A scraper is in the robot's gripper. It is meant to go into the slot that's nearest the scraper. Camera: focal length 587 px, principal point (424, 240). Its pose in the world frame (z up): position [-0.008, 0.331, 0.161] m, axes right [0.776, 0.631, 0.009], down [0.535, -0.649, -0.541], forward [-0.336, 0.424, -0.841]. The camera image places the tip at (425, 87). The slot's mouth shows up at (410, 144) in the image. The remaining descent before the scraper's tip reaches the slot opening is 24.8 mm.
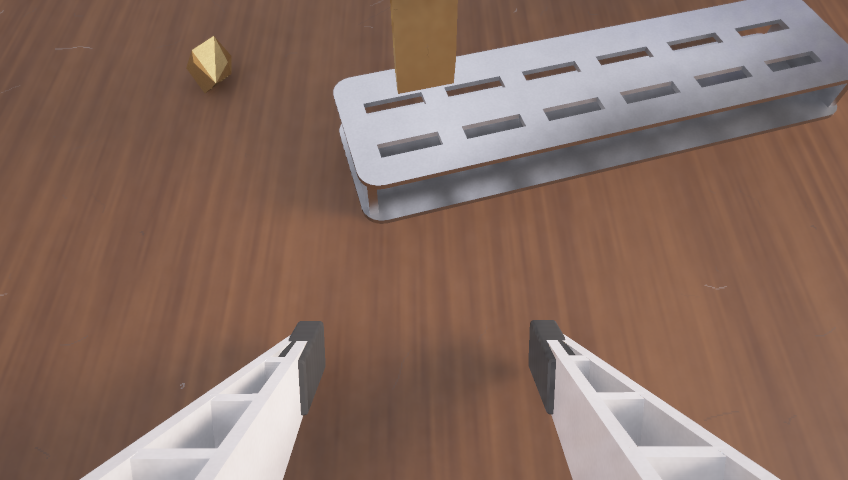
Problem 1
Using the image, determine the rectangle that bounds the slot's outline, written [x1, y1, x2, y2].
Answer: [376, 131, 443, 157]
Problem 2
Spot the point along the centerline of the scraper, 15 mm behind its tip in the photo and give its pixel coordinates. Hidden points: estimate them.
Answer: (424, 40)
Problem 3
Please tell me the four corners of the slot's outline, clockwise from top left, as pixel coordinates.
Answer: (376, 144), (437, 131), (443, 144), (381, 157)
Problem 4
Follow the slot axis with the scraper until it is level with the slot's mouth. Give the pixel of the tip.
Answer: (424, 147)
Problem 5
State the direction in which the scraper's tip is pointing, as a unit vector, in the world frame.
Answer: [0.07, -0.04, -1.00]
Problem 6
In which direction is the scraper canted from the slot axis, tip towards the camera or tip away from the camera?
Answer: towards
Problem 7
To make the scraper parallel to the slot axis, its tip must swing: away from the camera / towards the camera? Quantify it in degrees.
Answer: 4° away
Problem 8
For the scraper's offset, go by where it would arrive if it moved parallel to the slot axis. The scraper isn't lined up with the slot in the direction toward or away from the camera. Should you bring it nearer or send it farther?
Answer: Farther
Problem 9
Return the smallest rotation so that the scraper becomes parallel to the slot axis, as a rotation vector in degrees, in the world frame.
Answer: [3, 4, 0]
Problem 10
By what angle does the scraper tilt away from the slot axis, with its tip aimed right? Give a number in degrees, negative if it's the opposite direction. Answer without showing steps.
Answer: 1
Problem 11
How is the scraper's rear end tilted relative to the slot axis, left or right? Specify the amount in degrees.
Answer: 1° left
